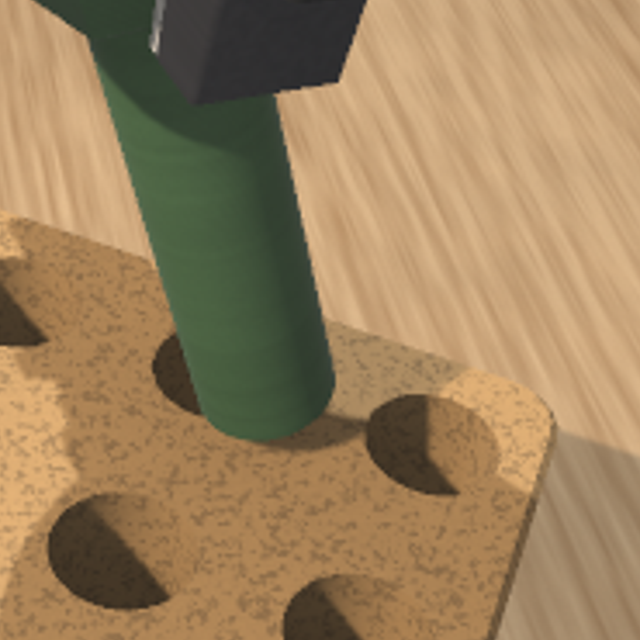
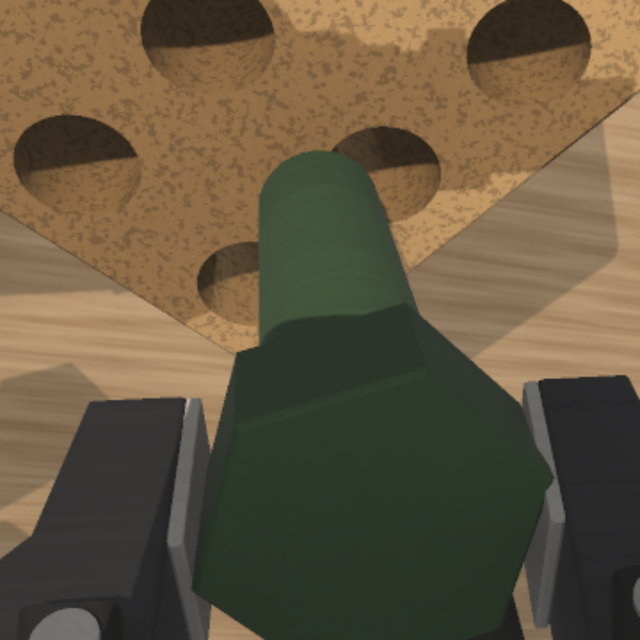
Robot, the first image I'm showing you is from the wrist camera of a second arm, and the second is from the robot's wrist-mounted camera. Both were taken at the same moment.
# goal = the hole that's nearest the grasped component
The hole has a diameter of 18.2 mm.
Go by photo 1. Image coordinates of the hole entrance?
[220, 370]
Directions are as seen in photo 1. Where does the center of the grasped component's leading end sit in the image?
[269, 396]
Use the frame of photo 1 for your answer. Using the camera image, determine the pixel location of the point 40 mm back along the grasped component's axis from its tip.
[209, 167]
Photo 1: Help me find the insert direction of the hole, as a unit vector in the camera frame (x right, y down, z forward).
[-0.13, 0.72, 0.68]
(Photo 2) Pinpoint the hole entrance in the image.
[382, 176]
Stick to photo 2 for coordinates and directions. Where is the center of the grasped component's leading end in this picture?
[318, 203]
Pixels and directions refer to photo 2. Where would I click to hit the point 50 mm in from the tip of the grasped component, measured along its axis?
[344, 352]
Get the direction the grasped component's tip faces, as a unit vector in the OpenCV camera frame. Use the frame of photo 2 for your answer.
[-0.17, -0.33, 0.93]
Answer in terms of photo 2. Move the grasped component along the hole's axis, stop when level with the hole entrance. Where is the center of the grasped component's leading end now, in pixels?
[318, 188]
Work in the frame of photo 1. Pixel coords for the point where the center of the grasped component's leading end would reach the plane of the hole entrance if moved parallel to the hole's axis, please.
[265, 417]
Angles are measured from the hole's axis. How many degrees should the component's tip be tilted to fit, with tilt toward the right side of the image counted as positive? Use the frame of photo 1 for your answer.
-17.0°
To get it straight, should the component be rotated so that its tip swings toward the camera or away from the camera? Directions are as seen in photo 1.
Toward the camera
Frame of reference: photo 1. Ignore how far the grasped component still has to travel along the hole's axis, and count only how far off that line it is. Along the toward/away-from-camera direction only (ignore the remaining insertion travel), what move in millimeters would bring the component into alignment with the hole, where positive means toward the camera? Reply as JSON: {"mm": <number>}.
{"mm": -7.2}
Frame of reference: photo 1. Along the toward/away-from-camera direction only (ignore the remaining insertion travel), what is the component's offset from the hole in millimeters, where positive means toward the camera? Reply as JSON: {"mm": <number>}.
{"mm": 7.2}
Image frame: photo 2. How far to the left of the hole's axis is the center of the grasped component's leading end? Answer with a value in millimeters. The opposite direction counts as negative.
9.8
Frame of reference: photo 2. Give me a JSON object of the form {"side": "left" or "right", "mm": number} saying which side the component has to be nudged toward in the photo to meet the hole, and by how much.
{"side": "right", "mm": 9.8}
